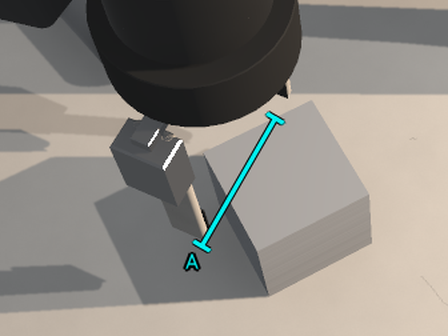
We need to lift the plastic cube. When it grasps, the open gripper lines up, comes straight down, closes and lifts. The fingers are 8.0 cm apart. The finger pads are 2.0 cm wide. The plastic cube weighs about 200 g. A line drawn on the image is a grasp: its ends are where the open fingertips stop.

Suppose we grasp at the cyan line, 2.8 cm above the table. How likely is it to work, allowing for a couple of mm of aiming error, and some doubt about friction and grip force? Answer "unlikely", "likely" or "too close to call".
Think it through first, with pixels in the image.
Open fingertips: (201, 246) and (275, 118)
Way in: clear.
The fingers overlap it by 3.2 cm from their tips.
They meet a corner or a slope.
That's too steep for friction to hold.
Answer: unlikely
